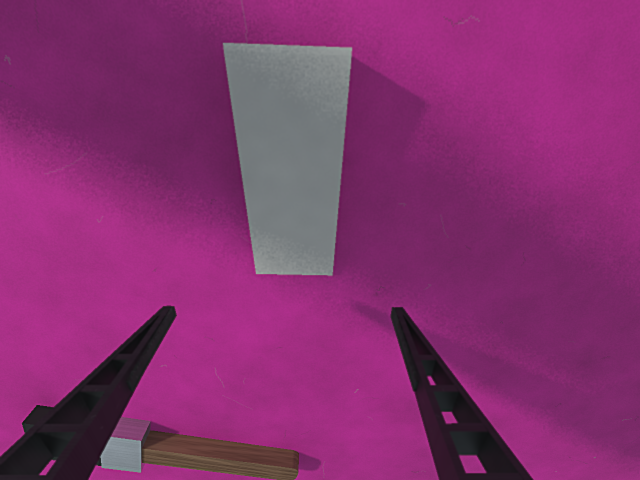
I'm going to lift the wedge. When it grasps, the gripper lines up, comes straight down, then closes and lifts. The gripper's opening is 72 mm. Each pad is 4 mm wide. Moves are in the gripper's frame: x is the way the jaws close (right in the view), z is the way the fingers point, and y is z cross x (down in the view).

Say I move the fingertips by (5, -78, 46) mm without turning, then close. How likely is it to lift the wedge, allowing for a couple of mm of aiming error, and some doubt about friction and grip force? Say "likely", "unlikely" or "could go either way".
could go either way

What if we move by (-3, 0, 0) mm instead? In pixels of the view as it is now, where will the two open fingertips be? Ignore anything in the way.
(168, 310) and (383, 311)

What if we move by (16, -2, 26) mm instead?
(239, 262) and (416, 263)

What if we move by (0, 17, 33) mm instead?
(212, 290) and (371, 291)

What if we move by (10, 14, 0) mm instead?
(212, 340) and (414, 341)

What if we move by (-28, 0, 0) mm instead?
(91, 310) and (308, 311)

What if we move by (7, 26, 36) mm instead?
(232, 301) and (383, 302)

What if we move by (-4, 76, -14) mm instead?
(190, 475) and (365, 475)
